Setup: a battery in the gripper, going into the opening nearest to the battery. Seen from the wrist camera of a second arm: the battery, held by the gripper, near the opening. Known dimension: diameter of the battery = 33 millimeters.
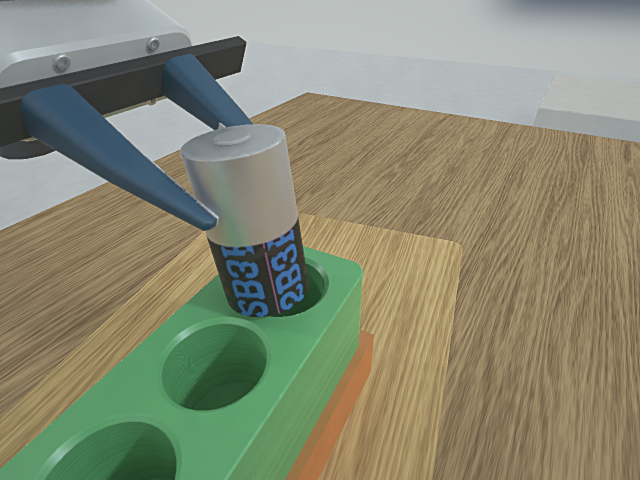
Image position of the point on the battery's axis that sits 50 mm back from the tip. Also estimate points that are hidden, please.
(240, 172)

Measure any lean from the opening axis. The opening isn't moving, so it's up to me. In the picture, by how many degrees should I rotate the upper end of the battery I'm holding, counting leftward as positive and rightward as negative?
-4°

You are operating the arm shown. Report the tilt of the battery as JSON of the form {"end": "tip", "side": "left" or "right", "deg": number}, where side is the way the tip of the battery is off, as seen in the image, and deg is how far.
{"end": "tip", "side": "right", "deg": 4}

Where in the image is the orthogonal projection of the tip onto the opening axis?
(282, 277)

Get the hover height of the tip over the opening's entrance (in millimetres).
3 mm

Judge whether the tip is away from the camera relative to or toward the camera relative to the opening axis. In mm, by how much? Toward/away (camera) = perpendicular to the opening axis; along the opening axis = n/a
toward, 5 mm

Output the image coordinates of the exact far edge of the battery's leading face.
(266, 264)

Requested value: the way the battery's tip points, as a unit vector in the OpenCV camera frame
[0.10, 0.83, 0.55]

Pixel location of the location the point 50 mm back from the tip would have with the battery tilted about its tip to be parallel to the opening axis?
(252, 174)

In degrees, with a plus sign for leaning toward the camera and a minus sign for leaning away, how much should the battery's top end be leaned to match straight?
+4°

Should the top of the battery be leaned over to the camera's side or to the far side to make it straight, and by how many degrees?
To the camera's side, 4 degrees.

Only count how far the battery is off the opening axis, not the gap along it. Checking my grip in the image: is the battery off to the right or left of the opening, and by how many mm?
Left, 6 mm

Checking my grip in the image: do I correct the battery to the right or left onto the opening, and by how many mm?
Right, 6 mm

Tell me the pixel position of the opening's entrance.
(282, 282)

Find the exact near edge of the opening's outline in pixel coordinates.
(287, 312)

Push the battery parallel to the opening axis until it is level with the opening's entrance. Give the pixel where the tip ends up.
(268, 293)

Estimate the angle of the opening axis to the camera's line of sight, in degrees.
48 degrees
